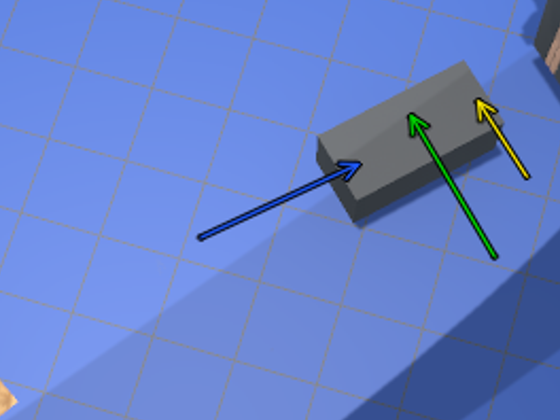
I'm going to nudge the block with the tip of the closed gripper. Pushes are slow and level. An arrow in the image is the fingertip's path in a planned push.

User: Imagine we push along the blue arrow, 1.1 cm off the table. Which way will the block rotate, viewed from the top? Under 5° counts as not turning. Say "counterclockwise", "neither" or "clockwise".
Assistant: neither

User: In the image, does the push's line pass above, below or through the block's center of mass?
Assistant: Through it

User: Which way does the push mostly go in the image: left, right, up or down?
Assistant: right

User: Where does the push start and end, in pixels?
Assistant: From (200, 237) to (358, 164)
